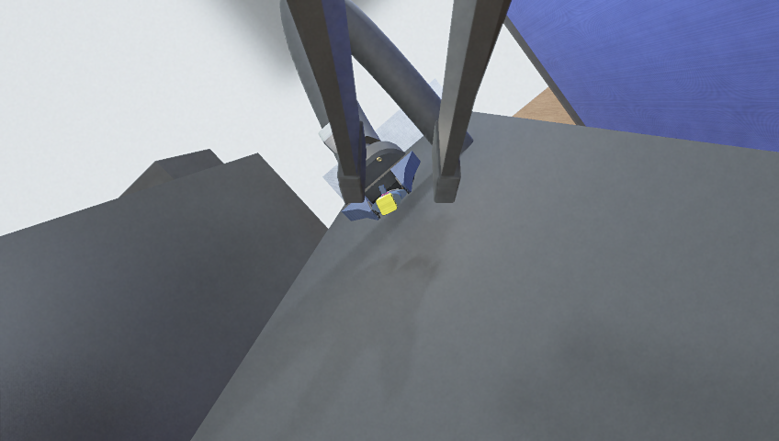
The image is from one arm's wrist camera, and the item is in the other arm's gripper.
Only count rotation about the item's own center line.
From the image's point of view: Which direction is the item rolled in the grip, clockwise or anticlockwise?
Clockwise
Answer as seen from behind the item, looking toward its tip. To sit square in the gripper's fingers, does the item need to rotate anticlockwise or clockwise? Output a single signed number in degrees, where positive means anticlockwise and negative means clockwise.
-15
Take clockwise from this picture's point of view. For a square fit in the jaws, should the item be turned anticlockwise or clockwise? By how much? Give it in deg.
15° anticlockwise
